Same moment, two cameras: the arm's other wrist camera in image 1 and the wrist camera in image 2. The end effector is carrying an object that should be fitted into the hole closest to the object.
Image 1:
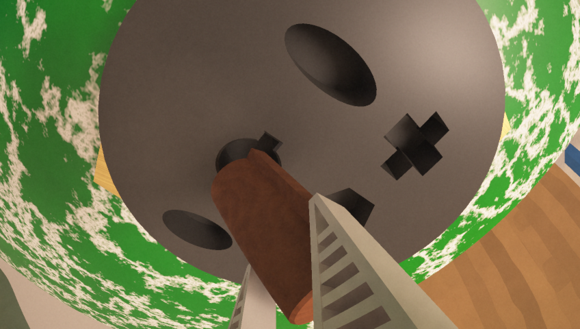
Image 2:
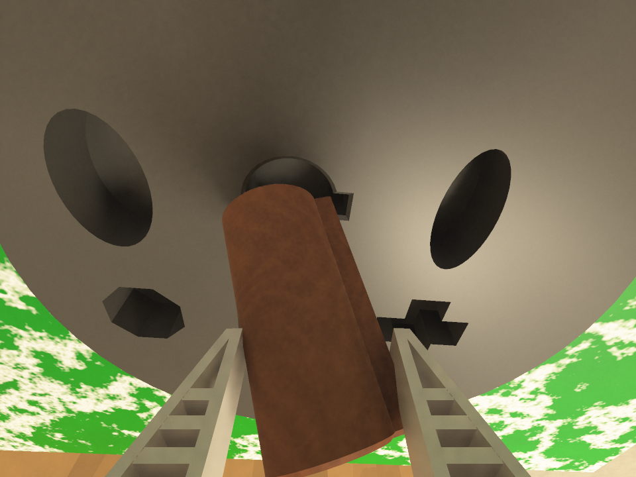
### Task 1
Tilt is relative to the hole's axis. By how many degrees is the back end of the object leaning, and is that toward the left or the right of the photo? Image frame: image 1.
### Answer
29°, toward the right.

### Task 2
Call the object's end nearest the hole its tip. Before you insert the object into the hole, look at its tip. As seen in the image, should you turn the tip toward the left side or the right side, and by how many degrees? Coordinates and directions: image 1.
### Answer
The right side, 29 degrees

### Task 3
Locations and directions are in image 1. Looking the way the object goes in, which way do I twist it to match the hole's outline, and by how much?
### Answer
Clockwise, 5°

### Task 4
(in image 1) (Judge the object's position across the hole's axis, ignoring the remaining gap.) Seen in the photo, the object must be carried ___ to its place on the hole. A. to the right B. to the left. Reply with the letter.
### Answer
A

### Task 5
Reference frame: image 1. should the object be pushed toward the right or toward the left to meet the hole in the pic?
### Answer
toward the right

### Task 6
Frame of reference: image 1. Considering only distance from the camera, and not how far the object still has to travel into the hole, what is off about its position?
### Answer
It is too far from the camera

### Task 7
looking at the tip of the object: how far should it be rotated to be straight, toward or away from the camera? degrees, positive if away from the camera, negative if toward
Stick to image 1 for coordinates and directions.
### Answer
-8°

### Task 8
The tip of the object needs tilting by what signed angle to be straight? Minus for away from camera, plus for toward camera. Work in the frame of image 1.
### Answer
+8°
